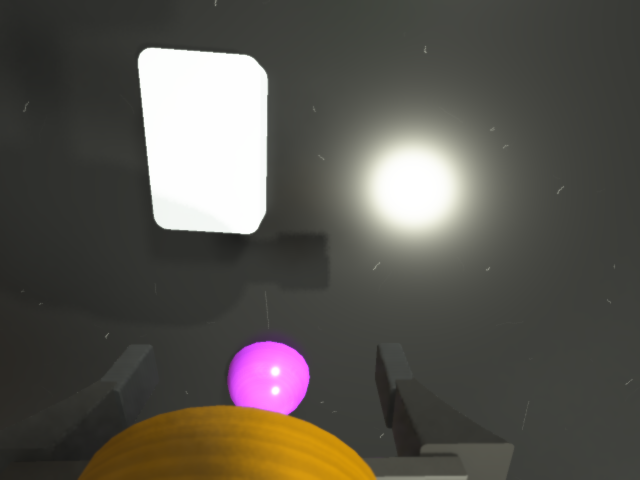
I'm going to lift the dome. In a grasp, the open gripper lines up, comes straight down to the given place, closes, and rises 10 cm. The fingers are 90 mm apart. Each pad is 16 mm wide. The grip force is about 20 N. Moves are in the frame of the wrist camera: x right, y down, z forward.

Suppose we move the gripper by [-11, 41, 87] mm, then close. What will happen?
It's held firmly, and lifts cleanly.
